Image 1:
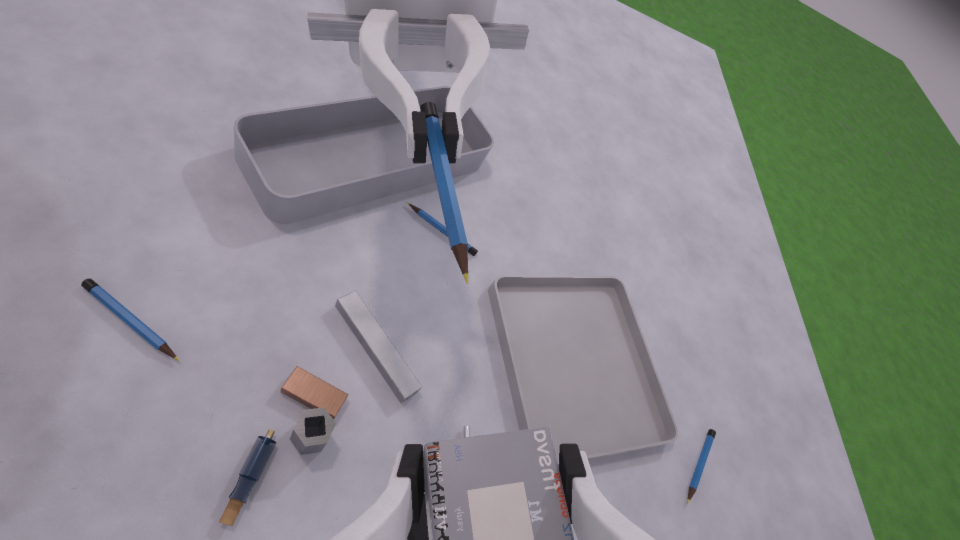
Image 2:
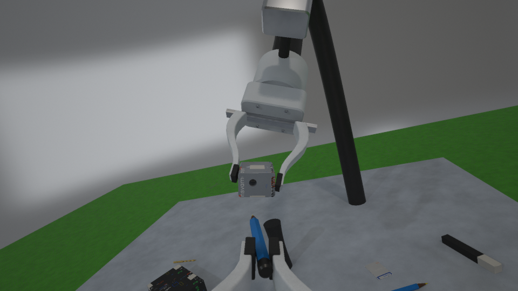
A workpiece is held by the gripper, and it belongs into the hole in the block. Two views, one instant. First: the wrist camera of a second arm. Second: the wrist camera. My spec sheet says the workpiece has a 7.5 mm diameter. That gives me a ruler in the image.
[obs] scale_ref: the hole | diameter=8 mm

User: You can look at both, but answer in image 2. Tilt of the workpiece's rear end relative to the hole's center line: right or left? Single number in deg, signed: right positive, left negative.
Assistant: 5
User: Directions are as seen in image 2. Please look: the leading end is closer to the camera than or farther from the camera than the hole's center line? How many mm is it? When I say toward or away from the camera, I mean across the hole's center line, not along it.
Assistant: 6.6 mm farther
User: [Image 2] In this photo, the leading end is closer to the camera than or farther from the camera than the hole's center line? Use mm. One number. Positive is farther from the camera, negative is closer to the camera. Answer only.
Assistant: 6.6
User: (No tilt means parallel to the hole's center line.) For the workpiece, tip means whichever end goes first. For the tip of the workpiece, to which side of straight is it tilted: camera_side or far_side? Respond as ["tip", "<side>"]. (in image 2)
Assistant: ["tip", "far_side"]
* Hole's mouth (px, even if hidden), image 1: (496, 439)
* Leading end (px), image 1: (467, 283)
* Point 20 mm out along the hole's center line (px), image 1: (486, 378)
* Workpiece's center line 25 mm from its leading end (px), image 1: (454, 226)
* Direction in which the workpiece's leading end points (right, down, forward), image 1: [0.22, 0.91, -0.35]
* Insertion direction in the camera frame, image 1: [0.15, 0.86, -0.48]
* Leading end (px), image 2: (252, 215)
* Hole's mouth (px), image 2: (252, 182)
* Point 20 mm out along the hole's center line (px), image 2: (252, 189)
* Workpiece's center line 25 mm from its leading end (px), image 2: (255, 226)
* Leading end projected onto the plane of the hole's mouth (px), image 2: (253, 188)
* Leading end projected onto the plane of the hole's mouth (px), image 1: (493, 443)
